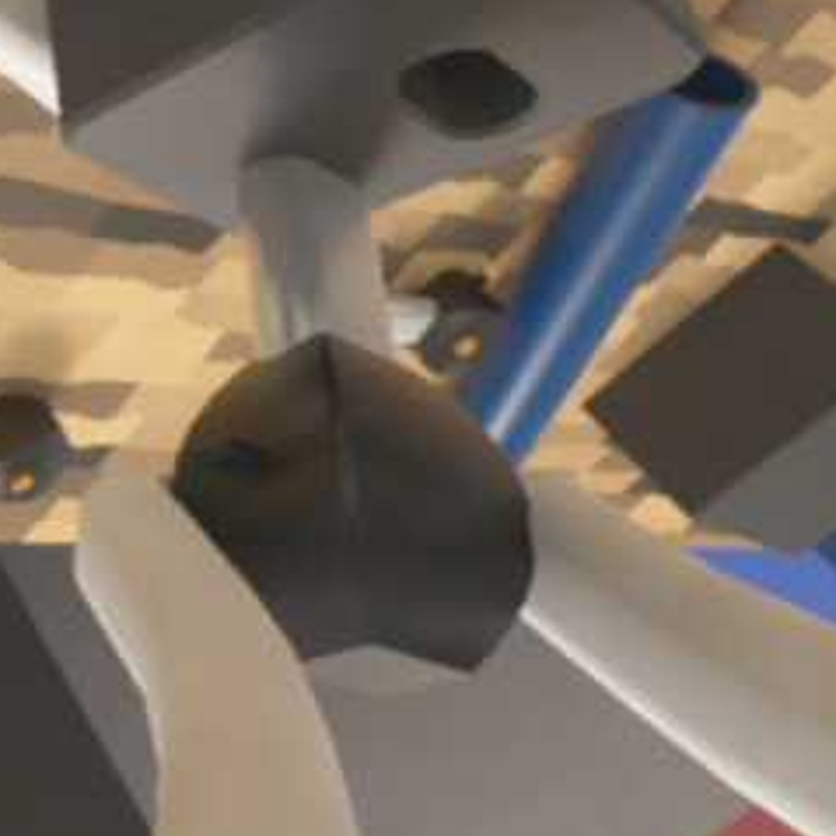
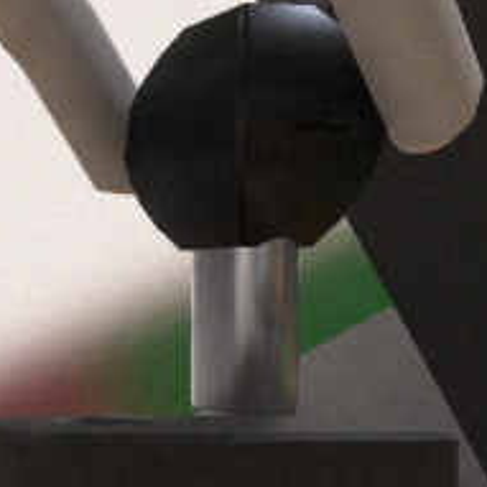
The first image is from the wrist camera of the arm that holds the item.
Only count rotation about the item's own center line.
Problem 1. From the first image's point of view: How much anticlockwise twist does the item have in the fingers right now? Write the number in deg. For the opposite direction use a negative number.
-32
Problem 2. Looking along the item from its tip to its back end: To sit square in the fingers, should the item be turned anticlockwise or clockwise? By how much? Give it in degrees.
32° clockwise
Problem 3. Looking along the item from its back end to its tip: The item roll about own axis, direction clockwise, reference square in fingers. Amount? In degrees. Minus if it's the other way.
32
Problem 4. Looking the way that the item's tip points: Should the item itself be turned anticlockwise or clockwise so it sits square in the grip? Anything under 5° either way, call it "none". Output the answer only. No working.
Anticlockwise
